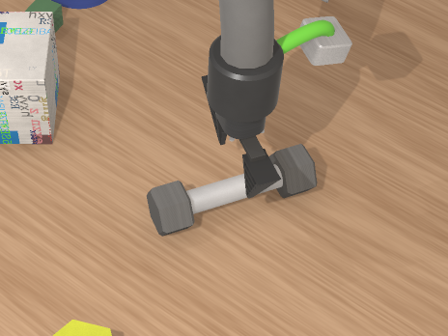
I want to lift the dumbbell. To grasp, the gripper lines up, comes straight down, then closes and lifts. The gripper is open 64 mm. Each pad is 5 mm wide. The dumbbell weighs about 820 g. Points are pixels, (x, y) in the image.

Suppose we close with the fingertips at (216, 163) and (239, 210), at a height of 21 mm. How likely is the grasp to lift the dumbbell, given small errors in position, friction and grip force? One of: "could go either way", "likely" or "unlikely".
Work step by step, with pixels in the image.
Way in: clear.
The fingers overlap it by 14 mm from their tips.
Width at the pads: 23 mm
Once gripped, the pads press on it head-on.
Weight: about 820 g
Center of mass: (232, 189), 2 mm horizontally from the middle of where it's gripped
The pads can hold that.
Answer: likely
